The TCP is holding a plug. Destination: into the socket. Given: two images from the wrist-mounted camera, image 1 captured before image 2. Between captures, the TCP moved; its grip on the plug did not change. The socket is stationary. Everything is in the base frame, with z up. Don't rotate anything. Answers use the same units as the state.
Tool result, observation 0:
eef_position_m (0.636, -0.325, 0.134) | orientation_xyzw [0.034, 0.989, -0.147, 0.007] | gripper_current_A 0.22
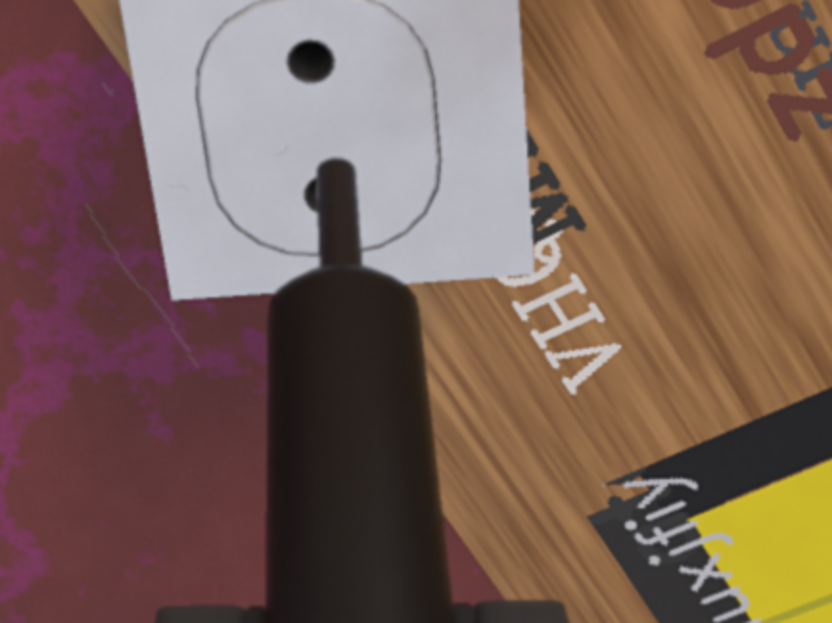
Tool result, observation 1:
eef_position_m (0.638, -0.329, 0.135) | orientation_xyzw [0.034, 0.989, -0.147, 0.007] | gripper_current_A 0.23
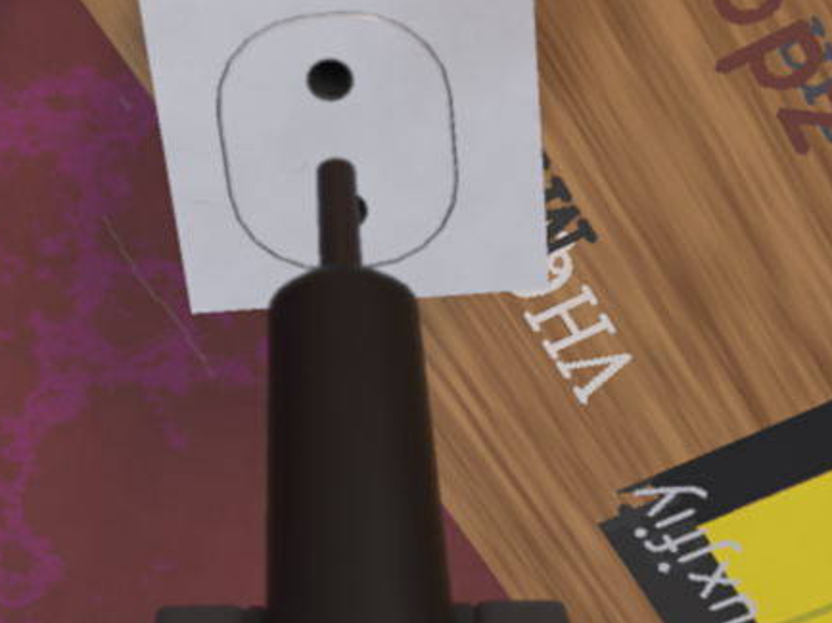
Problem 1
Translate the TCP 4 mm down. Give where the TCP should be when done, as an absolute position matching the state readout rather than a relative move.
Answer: (0.638, -0.329, 0.131)
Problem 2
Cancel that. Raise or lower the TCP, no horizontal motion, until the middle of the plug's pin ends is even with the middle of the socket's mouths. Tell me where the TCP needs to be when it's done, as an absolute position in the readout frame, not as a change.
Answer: (0.638, -0.329, 0.117)
